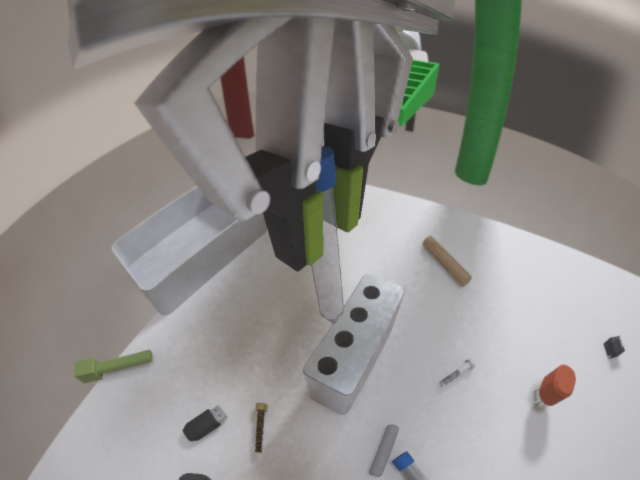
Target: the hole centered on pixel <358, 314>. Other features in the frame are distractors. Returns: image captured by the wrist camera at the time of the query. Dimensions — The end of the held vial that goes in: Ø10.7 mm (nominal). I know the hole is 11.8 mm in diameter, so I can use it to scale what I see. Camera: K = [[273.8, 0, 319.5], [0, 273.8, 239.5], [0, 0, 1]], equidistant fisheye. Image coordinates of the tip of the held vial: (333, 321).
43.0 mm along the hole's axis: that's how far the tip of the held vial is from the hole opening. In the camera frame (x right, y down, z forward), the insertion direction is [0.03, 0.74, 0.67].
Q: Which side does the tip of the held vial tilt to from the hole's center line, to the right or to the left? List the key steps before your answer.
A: Tip at (333, 321)
30 mm back along its center line: (327, 277)
If it were straight, that would be at (333, 280)
The difference has a component of 7.0 px to the left
At about 2.65 px/mm, that's 7.0 / 2.65 = 2.6 mm
Its top leans asin(2.6 / 30) = 5° that way, so its tip points to the right
Answer: right

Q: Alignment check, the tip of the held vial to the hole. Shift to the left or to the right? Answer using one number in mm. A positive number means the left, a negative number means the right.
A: -13.2

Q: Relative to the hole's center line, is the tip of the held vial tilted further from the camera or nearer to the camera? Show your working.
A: Tip at (333, 321)
30 mm back along its center line: (327, 277)
If it were straight, that would be at (333, 280)
The difference has a component of 2.9 px further from the camera
At about 2.05 px/mm, that's 2.9 / 2.05 = 1.4 mm
Its top leans asin(1.4 / 30) = 3° that way, so its tip points nearer to the camera
Answer: nearer

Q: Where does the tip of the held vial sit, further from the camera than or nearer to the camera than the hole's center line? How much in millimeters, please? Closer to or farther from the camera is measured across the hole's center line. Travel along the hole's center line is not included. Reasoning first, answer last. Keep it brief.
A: Tip at (333, 321), hole at (358, 314)
Gap along the axis ≈ 43.0 mm
Pushed straight in, it lands at (332, 357)
Its miss has a component of 45.6 px nearer to the camera
Scale that way ≈ 1.4 px/mm
Offset = 45.6 / 1.4 = 32.6 mm
Answer: nearer, 32.6 mm
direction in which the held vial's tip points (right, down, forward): [0.11, 0.78, 0.62]
